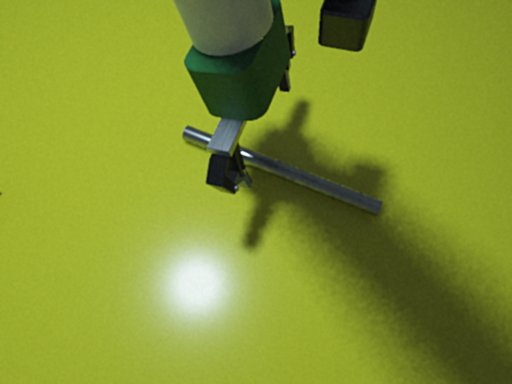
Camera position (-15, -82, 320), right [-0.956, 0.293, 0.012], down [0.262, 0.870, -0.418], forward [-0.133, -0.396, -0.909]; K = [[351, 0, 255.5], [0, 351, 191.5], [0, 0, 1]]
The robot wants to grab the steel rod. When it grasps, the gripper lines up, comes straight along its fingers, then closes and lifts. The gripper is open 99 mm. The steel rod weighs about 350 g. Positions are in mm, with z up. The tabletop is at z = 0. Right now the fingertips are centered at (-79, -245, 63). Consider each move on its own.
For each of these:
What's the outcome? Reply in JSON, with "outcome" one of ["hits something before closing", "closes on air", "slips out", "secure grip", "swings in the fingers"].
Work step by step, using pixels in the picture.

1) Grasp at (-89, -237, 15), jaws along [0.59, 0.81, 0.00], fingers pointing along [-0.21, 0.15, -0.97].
Open fingertips: (261, 208) and (291, 126)
Their height above the table: 15 mm
Way in: clear.
The fingers overlap it by 3 mm from their tips.
They meet a corner or a slope.
That's too steep for friction to hold.
Answer: {"outcome": "slips out"}

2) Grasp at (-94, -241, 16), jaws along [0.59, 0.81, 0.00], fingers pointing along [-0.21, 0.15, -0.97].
Open fingertips: (265, 203) and (295, 121)
Their height above the table: 16 mm
Way in: clear.
The fingers overlap it by 2 mm from their tips.
They meet a corner or a slope.
That's too steep for friction to hold.
Answer: {"outcome": "slips out"}
